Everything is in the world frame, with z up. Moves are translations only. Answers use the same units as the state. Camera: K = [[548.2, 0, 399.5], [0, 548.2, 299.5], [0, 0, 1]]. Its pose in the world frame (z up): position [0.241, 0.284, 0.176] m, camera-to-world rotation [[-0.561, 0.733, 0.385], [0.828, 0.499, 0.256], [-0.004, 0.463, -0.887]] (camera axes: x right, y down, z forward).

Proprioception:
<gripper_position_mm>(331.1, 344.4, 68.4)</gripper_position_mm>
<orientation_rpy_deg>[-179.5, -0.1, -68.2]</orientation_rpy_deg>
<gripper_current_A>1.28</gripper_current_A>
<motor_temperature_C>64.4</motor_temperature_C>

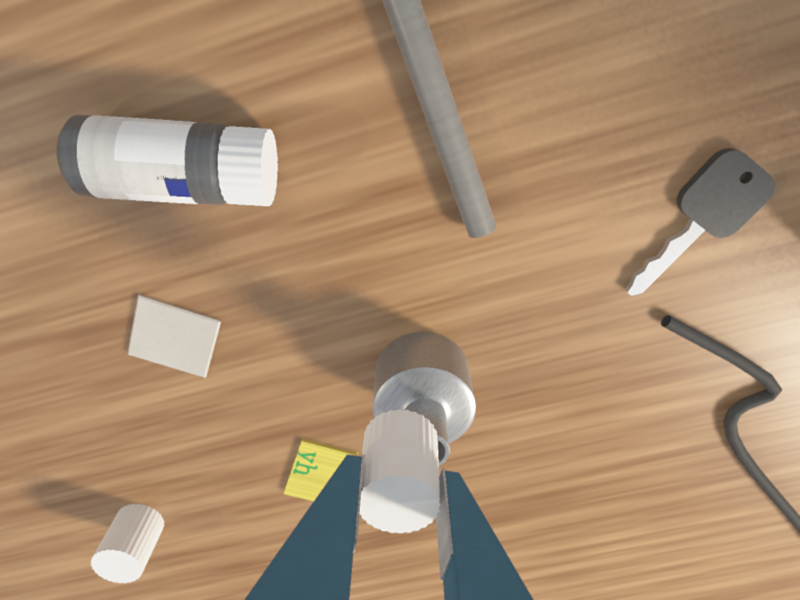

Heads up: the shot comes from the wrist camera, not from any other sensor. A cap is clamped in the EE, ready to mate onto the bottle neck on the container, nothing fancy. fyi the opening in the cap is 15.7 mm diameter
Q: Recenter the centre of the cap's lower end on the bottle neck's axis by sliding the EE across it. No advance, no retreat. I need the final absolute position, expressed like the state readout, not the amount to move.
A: (338.6, 359.4, 68.4)
